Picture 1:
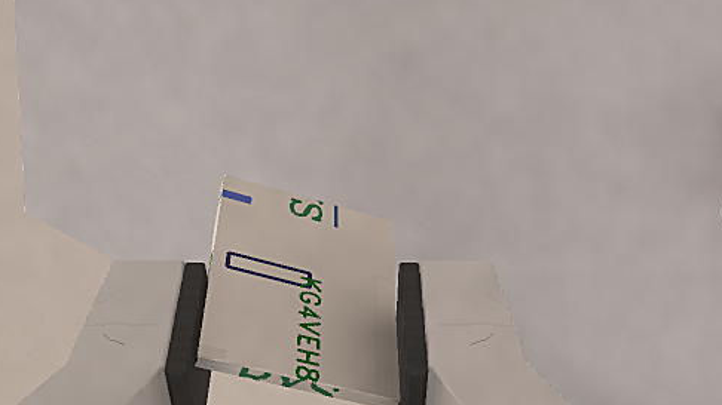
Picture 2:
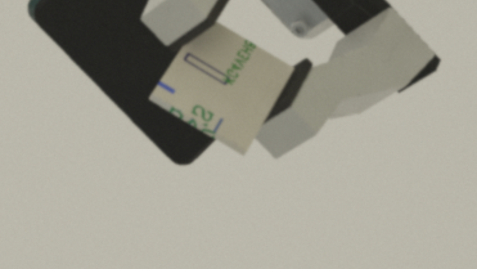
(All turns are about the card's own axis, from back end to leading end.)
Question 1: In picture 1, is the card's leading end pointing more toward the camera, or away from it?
Away

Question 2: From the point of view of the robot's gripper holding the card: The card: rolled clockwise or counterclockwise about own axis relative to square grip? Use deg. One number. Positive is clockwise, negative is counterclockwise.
20

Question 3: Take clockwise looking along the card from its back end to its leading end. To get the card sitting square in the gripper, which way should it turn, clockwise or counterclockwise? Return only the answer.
Counterclockwise
